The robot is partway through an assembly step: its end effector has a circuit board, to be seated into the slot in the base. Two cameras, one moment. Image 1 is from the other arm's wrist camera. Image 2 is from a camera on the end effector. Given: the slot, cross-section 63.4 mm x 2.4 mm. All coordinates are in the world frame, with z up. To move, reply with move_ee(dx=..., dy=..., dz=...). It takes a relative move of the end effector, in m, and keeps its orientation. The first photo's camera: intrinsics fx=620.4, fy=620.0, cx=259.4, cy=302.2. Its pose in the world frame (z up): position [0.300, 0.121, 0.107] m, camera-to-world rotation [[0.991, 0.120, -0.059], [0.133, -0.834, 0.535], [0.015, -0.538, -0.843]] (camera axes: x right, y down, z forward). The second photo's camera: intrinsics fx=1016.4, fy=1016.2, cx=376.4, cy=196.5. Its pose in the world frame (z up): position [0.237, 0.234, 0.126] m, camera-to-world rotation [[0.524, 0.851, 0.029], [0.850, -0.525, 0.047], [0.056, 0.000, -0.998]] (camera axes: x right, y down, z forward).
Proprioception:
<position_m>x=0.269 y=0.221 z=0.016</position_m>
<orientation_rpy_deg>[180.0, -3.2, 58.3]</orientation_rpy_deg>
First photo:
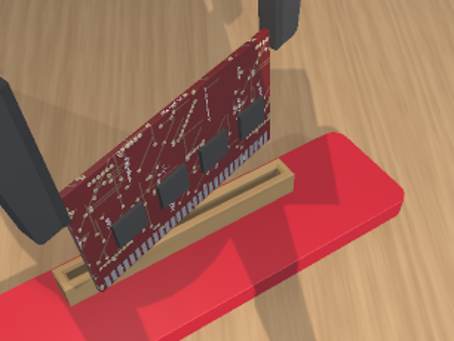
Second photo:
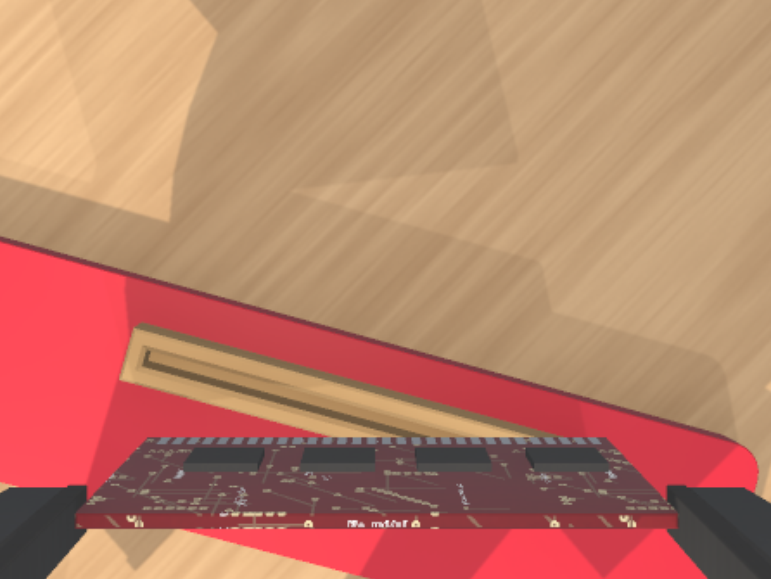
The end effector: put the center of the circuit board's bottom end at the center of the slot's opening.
move_ee(dx=-0.003, dy=0.000, dz=-0.004)
